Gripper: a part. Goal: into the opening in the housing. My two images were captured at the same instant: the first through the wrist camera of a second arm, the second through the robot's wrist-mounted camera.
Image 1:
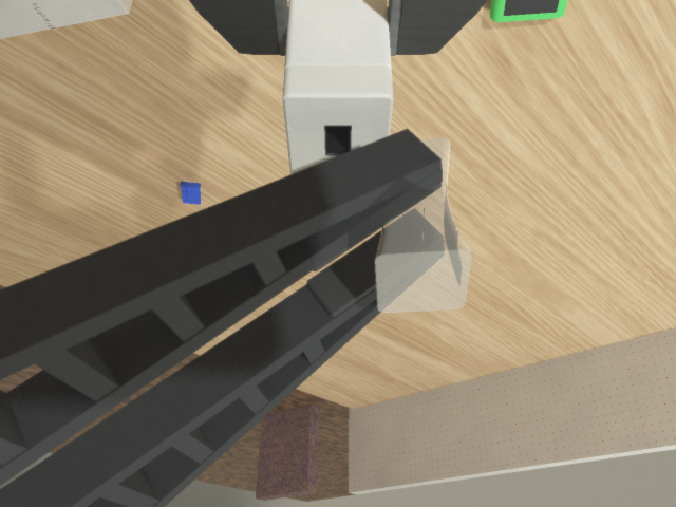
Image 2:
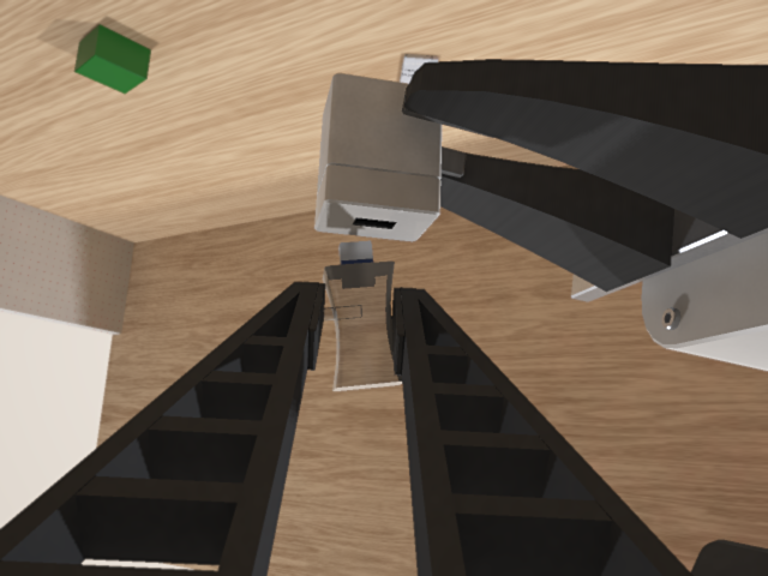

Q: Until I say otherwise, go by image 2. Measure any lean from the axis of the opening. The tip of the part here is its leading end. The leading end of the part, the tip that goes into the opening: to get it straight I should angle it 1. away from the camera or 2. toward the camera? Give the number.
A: 1

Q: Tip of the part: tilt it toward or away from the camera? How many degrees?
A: Away, 2°

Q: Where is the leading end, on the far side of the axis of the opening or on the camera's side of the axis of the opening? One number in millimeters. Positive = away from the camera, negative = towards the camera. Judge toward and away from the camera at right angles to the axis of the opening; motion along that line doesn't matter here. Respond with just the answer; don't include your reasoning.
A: +11.0

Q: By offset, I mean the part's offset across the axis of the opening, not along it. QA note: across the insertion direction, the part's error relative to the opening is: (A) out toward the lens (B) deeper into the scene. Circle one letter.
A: B

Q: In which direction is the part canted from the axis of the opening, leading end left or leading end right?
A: left

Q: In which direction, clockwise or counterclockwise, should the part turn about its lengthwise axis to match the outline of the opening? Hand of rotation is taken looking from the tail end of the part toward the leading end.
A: clockwise

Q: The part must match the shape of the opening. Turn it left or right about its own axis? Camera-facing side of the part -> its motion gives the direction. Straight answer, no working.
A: right

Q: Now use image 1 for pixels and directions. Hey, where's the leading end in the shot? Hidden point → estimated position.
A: (406, 150)

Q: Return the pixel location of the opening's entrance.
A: (337, 140)

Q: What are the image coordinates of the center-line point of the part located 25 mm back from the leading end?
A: (420, 267)

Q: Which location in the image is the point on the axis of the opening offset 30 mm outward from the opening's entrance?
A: (337, 304)

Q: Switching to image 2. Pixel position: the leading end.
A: (354, 243)

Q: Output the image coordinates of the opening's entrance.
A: (374, 223)

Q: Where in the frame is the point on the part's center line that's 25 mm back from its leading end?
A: (367, 371)

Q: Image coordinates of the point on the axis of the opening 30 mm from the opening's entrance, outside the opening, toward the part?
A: (365, 391)

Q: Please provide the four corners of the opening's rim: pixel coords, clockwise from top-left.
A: (357, 218), (395, 222), (390, 228), (353, 224)

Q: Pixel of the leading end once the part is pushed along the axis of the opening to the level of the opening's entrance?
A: (354, 240)

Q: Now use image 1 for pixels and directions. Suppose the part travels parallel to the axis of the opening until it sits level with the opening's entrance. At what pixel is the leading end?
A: (406, 147)

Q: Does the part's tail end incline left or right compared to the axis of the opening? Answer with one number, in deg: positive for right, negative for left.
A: +1

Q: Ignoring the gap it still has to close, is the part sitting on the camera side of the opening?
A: No

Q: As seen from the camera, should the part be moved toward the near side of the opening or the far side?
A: near
